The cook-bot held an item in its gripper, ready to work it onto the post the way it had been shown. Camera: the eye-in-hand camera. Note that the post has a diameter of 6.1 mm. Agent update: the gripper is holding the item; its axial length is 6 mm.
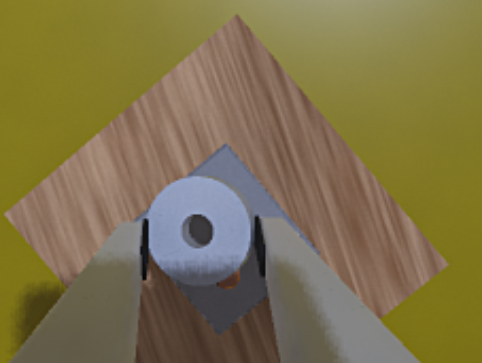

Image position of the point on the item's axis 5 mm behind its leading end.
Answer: [198, 230]
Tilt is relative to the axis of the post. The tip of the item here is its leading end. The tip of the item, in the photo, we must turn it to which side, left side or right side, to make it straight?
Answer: left
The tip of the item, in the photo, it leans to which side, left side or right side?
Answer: right
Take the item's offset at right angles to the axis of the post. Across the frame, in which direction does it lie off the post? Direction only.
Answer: left
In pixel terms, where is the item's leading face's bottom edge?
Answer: [203, 281]
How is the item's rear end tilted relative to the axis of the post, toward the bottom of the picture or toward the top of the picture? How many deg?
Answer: 4.5° up
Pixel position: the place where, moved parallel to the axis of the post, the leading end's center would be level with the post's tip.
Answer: [204, 226]
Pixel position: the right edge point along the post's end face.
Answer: [237, 277]
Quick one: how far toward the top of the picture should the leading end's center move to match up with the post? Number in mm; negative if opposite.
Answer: -11.6
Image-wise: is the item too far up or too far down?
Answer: Too far up
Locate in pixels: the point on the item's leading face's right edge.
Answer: [256, 230]
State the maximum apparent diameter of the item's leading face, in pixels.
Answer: 107
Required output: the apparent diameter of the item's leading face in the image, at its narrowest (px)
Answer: 101
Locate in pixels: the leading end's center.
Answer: [204, 228]
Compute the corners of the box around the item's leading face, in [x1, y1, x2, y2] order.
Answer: [154, 175, 256, 281]
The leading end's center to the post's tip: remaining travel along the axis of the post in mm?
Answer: Can't tell exactly from nearly end-on: roughly 0 to 13 mm. A look from the side would help.
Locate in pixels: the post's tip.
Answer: [226, 276]
